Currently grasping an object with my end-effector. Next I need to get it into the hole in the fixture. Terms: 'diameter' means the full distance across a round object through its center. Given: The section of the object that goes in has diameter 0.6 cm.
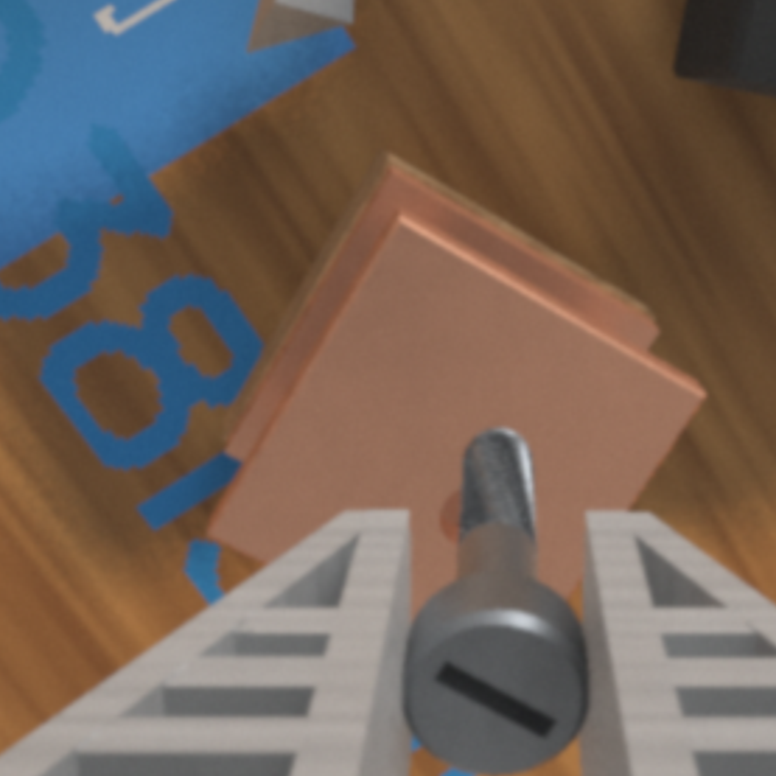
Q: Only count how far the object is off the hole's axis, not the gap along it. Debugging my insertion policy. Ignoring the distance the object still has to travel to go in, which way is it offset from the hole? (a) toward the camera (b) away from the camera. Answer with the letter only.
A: a

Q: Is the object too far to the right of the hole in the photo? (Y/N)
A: Y

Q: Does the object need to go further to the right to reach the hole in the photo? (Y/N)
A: N

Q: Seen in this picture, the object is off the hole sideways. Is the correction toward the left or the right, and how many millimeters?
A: Toward the left, 3.6 mm

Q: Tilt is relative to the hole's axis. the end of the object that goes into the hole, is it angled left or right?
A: right

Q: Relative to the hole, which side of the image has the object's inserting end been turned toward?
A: Right
